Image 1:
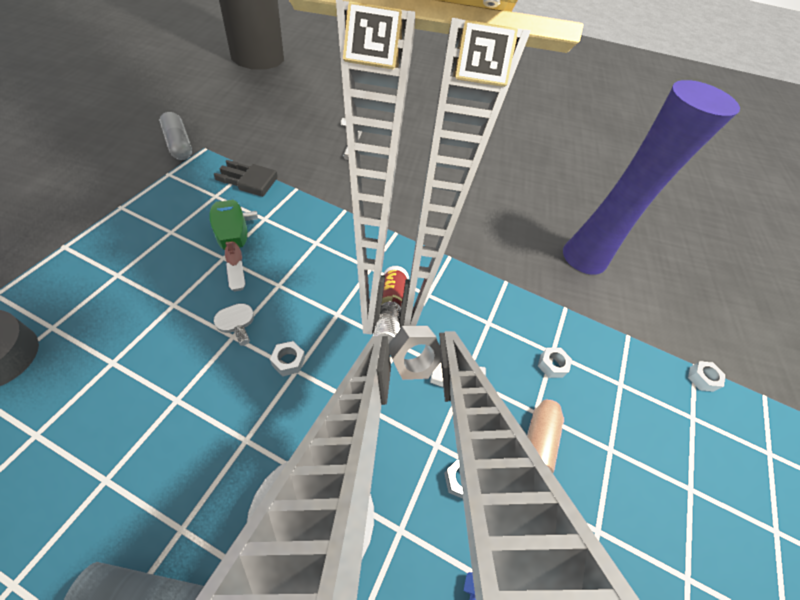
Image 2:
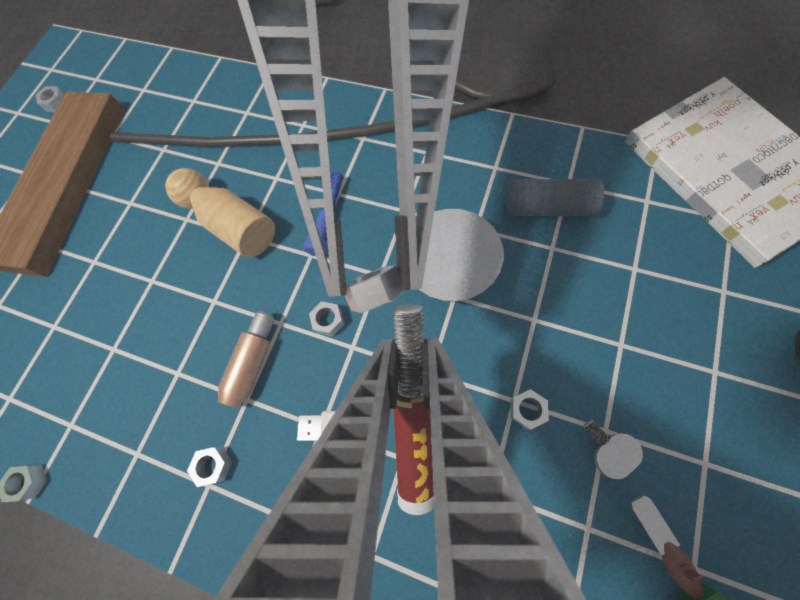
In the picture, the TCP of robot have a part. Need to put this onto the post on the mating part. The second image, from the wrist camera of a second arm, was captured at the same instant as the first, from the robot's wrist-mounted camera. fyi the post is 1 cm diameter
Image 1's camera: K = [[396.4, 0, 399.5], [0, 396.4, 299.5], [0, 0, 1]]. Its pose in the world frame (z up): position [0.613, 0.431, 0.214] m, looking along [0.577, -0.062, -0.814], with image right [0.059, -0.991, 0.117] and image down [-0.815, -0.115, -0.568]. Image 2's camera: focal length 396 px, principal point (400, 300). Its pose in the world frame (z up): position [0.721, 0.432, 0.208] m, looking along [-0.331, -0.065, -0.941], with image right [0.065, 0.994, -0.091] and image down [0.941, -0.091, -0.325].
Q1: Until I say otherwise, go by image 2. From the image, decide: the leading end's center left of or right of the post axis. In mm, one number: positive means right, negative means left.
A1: -9.2
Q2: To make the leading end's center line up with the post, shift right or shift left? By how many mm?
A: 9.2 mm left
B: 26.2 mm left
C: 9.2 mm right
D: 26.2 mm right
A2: C
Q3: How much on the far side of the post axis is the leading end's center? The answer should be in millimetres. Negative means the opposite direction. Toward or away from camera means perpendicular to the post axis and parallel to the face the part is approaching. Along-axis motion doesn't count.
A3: -1.8
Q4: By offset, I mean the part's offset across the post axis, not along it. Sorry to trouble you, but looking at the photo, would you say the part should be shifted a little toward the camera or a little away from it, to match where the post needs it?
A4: away
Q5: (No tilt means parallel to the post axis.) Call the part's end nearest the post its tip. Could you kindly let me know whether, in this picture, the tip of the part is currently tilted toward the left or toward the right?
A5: The tip is tilted toward the right.
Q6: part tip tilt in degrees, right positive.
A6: 19
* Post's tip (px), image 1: (385, 344)
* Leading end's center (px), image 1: (411, 346)
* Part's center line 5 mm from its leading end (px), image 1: (415, 353)
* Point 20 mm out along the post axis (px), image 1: (380, 375)
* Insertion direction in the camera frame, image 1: [0.04, -0.38, 0.93]
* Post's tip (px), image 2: (408, 307)
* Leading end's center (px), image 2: (378, 301)
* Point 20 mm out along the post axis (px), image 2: (405, 244)
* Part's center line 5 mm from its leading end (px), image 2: (372, 286)
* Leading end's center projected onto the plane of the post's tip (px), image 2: (379, 310)
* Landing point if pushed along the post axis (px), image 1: (411, 341)
